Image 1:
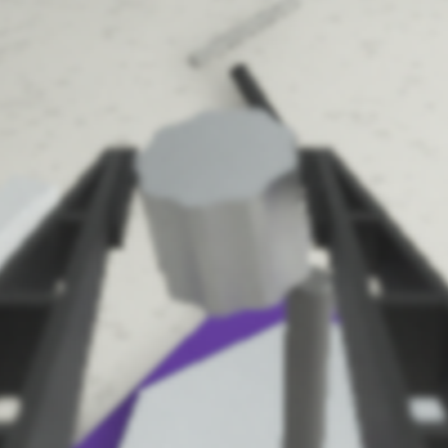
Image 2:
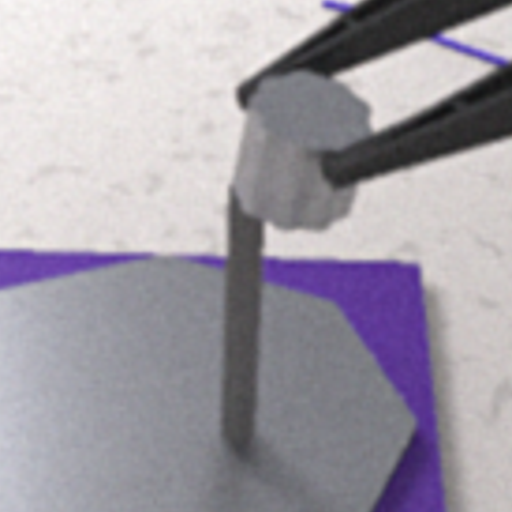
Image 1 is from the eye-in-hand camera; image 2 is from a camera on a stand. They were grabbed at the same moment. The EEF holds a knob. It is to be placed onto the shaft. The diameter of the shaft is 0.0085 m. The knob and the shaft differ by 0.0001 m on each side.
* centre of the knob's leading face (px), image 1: [235, 261]
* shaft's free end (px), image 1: [309, 276]
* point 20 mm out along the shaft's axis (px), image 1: [313, 176]
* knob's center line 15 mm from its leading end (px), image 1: [221, 189]
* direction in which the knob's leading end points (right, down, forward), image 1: [0.15, 0.82, 0.55]
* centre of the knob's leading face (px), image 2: [292, 193]
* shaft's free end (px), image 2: [247, 188]
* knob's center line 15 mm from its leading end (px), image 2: [305, 137]
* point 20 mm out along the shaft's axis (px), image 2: [250, 109]
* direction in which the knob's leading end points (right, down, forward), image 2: [-0.13, 0.75, 0.65]
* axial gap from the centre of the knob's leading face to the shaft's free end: 5.5 mm
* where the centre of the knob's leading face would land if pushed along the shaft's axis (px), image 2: [290, 214]
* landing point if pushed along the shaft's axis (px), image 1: [235, 287]

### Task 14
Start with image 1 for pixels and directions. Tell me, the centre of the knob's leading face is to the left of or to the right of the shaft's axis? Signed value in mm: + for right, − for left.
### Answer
-12.5

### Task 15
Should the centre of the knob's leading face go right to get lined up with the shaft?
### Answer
yes

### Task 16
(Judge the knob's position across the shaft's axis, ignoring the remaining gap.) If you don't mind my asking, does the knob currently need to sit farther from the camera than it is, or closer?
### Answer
farther

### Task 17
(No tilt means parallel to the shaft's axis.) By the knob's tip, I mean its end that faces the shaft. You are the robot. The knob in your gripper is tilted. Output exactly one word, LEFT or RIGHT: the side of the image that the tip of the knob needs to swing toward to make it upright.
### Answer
LEFT

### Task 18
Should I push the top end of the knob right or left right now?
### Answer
Right

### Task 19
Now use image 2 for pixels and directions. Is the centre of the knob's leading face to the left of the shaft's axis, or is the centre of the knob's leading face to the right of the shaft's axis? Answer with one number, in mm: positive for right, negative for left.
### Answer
9.4

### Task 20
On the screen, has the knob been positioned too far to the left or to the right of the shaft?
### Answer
It has been positioned too far to the right.
